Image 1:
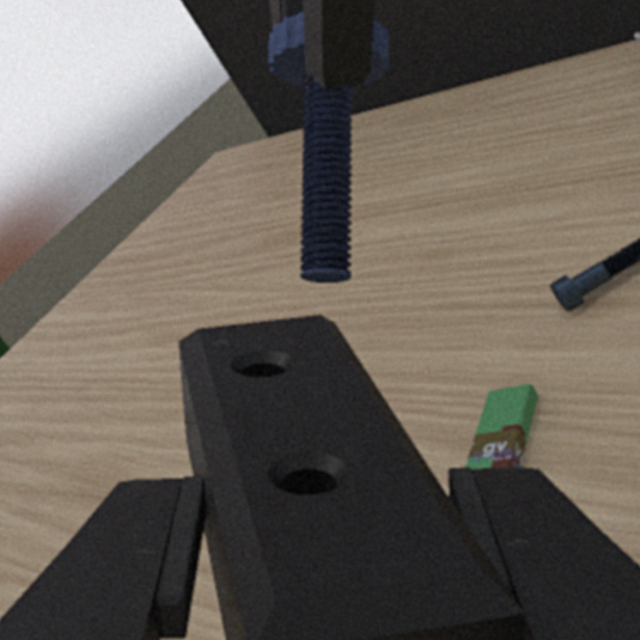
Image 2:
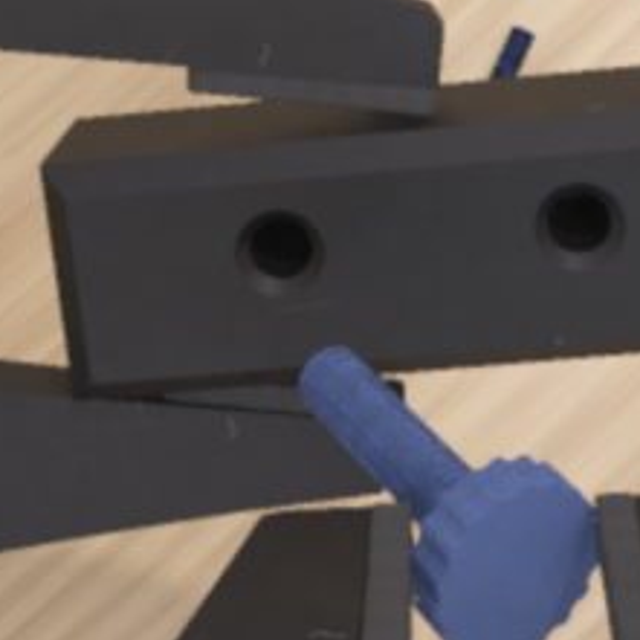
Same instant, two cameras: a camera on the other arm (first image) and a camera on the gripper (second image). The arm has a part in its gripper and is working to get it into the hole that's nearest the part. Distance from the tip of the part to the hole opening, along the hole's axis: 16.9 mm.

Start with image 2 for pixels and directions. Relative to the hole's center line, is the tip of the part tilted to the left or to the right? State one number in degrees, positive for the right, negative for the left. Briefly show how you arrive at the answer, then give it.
Tip at (328, 376)
20 mm back along its center line: (477, 529)
If it were straight, that would be at (304, 517)
The difference has a component of 174.9 px to the right
At about 16.3 px/mm, that's 174.9 / 16.3 = 10.7 mm
Its tail end leans asin(10.7 / 20) = 32° that way, so its tip points to the left
So: -32
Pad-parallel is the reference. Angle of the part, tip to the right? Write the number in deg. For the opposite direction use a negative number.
-31
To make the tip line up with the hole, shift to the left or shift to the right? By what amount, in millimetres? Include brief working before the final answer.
Tip at (328, 376), hole at (279, 253)
Gap along the axis ≈ 16.9 mm
Pushed straight in, it lands at (342, 289)
Its miss has a component of 69.0 px to the right
Scale that way ≈ 12.2 px/mm
Offset = 69.0 / 12.2 = 5.7 mm
So: 5.7 mm left
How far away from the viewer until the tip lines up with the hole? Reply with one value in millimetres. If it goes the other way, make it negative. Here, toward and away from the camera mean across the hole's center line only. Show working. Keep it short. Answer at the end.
Image 2: tip at (328, 376), hole at (279, 253)
Image 1: tip at (325, 278), hole at (307, 472)
Let g be the gap along the axis, d the offset away from image 2's camera, and s the offset to the right in image 2
s ≈ 5.7 mm
In image 2 it looks 7.5 mm out along the axis: 0.36 g + 0.93 d - 0.05 s = 7.5
In image 1 it looks 17.3 mm out along the axis: 0.86 g - 0.07 d + 0.5 s = 17.3
Solving: g = 16.9 mm, d = 1.8 mm
So: -1.8
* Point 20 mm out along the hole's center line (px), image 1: (297, 266)
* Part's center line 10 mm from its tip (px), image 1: (326, 176)
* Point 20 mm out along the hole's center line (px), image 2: (251, 354)
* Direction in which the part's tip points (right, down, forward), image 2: [-0.49, -0.25, 0.84]
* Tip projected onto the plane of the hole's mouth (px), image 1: (332, 442)
